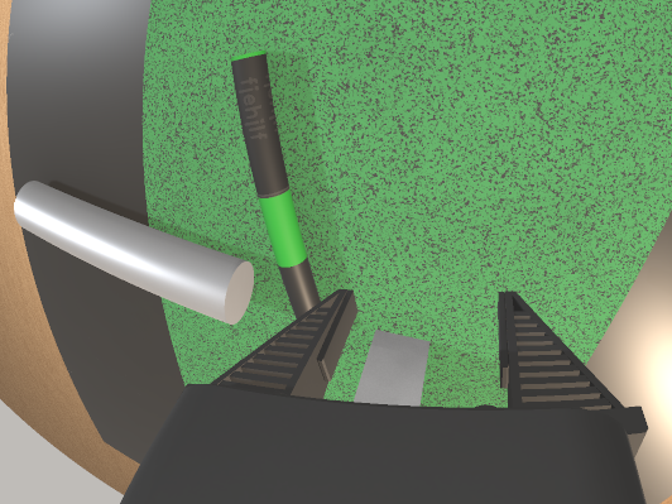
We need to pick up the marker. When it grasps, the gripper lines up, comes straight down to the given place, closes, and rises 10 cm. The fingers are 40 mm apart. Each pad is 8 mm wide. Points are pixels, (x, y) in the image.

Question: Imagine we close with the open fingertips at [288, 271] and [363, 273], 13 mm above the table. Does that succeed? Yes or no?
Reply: No
